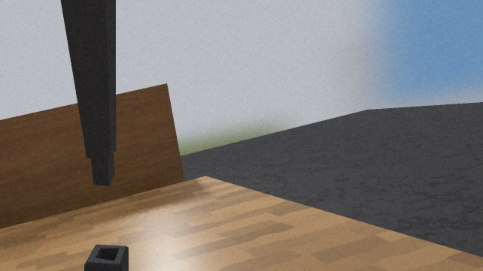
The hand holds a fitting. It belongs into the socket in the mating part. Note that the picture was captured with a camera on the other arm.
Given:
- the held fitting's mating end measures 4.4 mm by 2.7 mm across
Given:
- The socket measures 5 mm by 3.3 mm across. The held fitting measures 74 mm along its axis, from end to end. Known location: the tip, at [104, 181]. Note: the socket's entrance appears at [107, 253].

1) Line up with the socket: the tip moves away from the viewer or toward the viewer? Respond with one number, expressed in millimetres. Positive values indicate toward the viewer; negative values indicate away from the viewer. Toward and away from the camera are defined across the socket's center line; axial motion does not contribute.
+1.2
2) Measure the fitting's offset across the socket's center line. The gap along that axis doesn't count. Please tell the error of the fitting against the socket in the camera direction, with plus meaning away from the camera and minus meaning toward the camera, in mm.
+1.2 mm
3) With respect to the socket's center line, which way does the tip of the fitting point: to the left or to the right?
Right
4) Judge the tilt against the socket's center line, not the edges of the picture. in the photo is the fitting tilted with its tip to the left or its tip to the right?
right
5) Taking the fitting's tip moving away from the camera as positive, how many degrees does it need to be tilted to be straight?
-8°
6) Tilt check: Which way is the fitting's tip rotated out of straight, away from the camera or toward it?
The tip is rotated 8° away from the camera.
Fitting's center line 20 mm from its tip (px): [93, 46]
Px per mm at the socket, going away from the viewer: 2.6
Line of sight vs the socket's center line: 65°
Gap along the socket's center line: 12.2 mm
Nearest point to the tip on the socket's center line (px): [105, 182]
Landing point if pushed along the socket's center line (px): [106, 250]
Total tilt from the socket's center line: 9°
